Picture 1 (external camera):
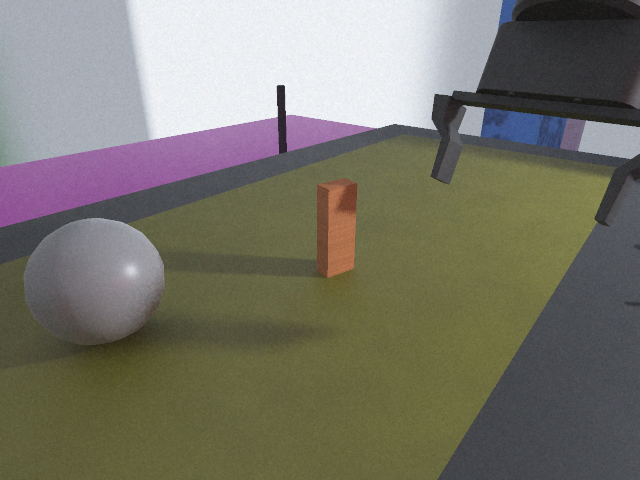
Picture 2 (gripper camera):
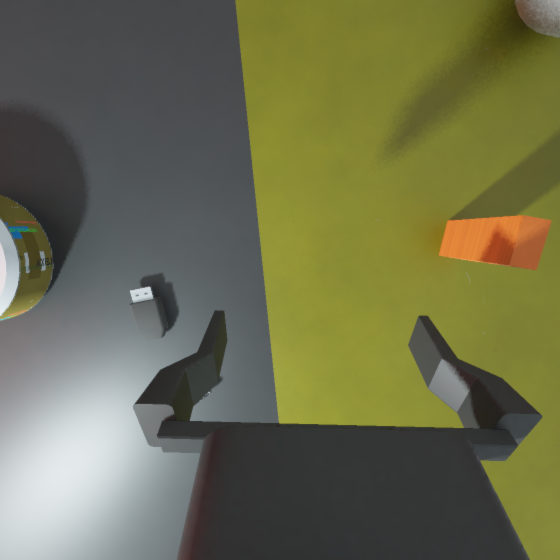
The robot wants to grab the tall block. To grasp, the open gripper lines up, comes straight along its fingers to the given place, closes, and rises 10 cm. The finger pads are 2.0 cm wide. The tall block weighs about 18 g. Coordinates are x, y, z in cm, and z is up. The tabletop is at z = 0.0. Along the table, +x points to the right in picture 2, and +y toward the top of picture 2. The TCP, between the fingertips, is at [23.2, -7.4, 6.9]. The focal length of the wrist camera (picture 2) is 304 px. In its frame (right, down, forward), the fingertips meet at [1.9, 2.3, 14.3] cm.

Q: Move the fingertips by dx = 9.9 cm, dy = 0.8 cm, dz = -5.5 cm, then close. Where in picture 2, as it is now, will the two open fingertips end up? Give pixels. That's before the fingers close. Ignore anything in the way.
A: [394, 288] and [531, 292]

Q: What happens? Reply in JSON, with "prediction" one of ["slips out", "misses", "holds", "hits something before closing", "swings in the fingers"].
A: {"prediction": "misses"}
